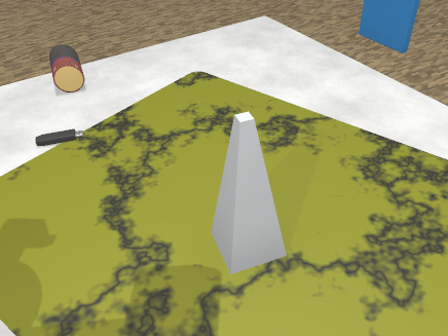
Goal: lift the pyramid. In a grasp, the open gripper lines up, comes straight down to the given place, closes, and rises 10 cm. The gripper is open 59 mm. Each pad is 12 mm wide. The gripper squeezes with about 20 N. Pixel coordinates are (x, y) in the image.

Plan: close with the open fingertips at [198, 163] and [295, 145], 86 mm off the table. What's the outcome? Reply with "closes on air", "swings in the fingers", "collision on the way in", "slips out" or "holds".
holds
